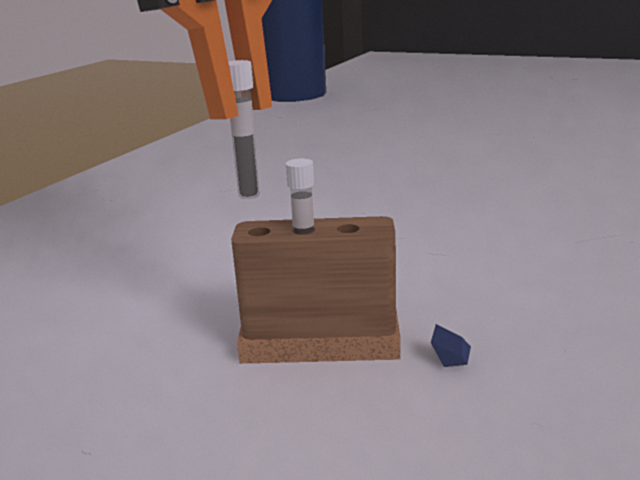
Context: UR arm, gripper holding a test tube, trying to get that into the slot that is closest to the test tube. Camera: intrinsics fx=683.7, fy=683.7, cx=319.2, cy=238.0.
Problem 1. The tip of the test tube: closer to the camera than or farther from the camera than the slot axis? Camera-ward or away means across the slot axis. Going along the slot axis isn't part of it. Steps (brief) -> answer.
Leading end at (249, 195), slot at (259, 231)
Gap along the axis ≈ 17.4 mm
Pushed straight in, it lands at (253, 235)
Its miss has a component of 3.5 px closer to the camera
Scale that way ≈ 0.98 px/mm
Offset = 3.5 / 0.98 = 3.6 mm
=> Closer
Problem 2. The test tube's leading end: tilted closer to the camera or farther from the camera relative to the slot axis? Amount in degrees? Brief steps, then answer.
If it were straight, the test tube would be seen about 70° from end-on
It's seen about 70° from end-on
Its upper end leans 70 - 70 = 0°
=> 0°
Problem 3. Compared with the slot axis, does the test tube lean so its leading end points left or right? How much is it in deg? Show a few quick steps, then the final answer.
Leading end at (249, 195)
50 mm back along its center line: (236, 67)
If it were straight, that would be at (236, 67)
The difference has a component of 0.0 px right
At about 2.76 px/mm, that's 0.0 / 2.76 = 0.0 mm
Its upper end leans asin(0.0 / 50) = 0° that way
=> 0°
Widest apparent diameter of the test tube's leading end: 20 px
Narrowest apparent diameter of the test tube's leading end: 7 px
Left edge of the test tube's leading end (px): (239, 196)
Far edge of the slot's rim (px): (258, 227)
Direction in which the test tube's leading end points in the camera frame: [0.05, 0.91, 0.41]
